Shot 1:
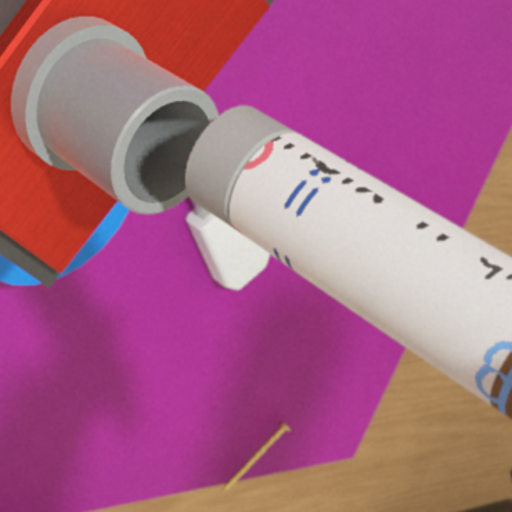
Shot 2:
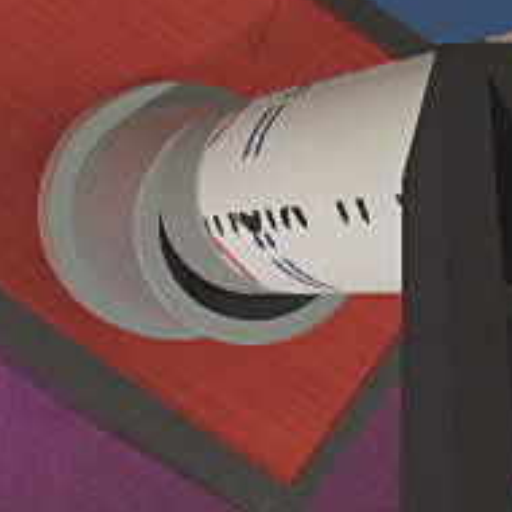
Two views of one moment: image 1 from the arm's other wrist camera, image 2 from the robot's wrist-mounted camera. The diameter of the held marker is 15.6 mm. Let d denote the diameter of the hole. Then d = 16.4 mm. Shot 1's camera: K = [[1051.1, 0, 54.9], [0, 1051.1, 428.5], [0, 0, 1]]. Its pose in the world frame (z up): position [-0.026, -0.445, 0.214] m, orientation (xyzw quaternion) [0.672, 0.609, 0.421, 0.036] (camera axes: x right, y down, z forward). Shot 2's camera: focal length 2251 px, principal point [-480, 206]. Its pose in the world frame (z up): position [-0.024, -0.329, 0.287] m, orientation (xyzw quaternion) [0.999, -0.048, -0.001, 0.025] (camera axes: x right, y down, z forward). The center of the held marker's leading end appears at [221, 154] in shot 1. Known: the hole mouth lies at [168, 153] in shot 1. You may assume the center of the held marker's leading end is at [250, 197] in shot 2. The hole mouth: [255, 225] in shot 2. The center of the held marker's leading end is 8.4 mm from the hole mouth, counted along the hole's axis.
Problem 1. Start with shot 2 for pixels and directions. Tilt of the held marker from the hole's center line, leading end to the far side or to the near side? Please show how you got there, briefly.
Leading end at [250, 197]
20 mm back along its center line: [352, 184]
If it were straight, that would be at [339, 210]
The difference has a component of 8.2 px to the far side
At about 13.84 px/mm, that's 8.2 / 13.84 = 0.6 mm
Its back end leans asin(0.6 / 20) = 2° that way, so its leading end points to the near side
So: near side

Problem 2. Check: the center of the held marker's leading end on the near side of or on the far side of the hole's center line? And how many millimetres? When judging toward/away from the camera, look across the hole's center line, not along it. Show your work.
Shot 2: leading end at [250, 197], hole at [255, 225]
Shot 1: leading end at [221, 154], hole at [168, 153]
Let g be the gap along the axis, d the offset away from shot 2's camera, and s the offset downward in shot 2
s ≈ -2.2 mm
In shot 2 it looks -0.8 mm out along the axis: 0.31 g + 0.95 d + 0.02 s = -0.8
In shot 1 it looks 6.6 mm out along the axis: 0.71 g + 0.21 d - 0.67 s = 6.6
Solving: g = 8.3 mm, d = -3.5 mm
So: near side, 3.5 mm

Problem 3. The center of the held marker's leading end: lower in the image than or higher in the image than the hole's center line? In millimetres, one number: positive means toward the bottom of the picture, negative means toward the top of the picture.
-2.2
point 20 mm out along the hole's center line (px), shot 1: [252, 209]
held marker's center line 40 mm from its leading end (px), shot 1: [437, 291]
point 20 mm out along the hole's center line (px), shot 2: [340, 240]
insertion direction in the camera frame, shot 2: [0.00, -0.05, 1.00]
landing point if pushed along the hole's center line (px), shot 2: [218, 193]
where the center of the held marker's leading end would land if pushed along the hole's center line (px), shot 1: [187, 132]

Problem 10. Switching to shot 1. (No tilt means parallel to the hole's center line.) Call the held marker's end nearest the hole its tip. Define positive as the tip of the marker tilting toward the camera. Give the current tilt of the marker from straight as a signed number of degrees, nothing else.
6

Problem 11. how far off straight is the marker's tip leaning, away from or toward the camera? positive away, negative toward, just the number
-6°
